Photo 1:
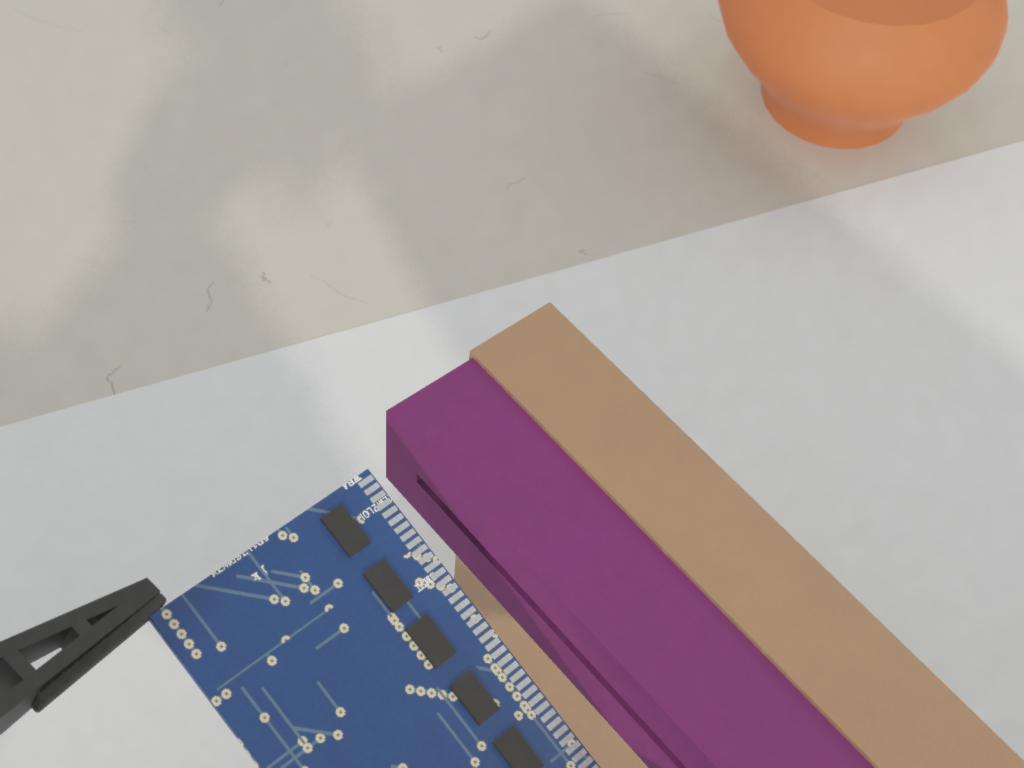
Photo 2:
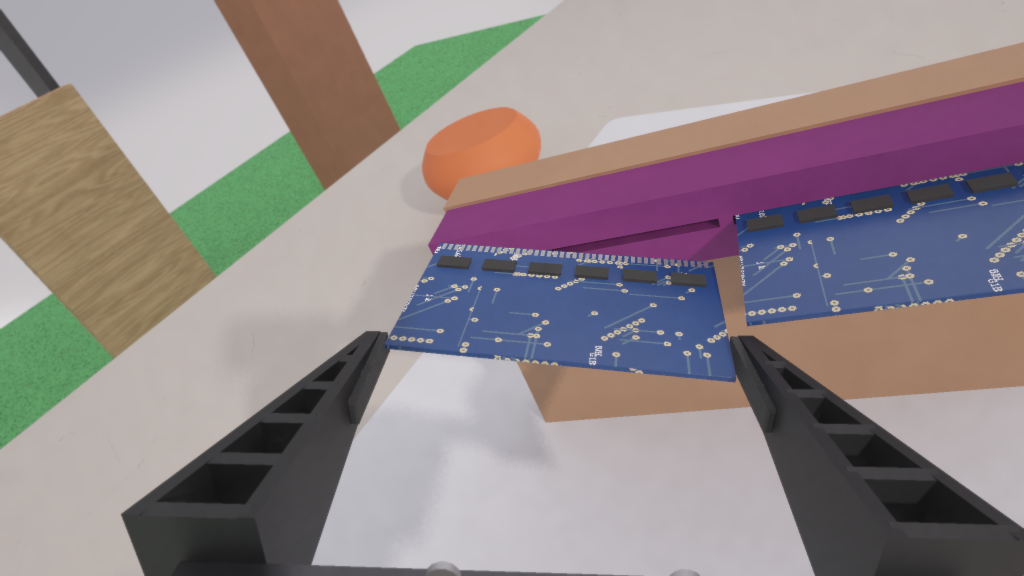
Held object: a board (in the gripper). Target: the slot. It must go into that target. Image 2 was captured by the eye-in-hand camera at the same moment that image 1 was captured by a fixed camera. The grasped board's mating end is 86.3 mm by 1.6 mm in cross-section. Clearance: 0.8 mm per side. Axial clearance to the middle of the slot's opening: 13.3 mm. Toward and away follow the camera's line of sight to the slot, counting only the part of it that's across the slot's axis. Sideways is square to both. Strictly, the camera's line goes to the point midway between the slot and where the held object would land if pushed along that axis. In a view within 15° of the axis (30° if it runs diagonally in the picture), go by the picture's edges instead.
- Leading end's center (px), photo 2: (572, 254)
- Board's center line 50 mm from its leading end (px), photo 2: (555, 349)
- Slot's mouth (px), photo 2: (584, 247)
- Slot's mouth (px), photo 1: (544, 617)
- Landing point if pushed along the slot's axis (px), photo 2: (578, 231)
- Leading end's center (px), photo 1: (496, 636)
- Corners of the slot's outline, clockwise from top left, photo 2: (468, 264), (716, 218), (718, 227), (471, 271)
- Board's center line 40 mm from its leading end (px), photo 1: (347, 753)
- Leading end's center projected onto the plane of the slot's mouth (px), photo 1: (546, 601)
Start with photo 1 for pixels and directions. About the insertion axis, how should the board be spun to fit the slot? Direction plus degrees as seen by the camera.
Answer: CCW 19°
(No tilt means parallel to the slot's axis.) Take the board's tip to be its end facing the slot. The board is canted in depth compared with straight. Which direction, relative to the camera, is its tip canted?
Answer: Away from the camera
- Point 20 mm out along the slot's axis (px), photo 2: (576, 283)
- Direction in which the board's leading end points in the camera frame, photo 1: [0.70, -0.48, 0.52]
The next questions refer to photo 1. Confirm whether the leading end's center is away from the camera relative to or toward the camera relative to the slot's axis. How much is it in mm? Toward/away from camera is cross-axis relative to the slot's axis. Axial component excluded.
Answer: Toward, 6.1 mm
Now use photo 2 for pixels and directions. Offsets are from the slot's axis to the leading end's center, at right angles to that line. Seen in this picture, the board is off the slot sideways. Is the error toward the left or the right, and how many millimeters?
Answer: Toward the left, 3.3 mm
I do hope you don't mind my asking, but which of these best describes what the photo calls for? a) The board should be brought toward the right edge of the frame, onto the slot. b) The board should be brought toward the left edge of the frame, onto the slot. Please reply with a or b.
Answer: a
